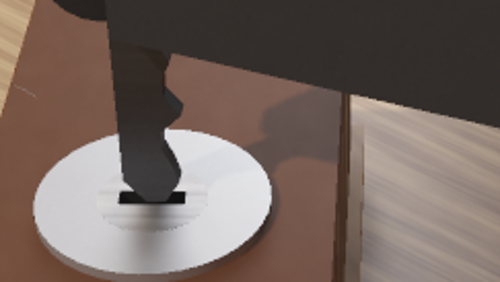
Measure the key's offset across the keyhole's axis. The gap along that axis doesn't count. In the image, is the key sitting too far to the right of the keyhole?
Yes
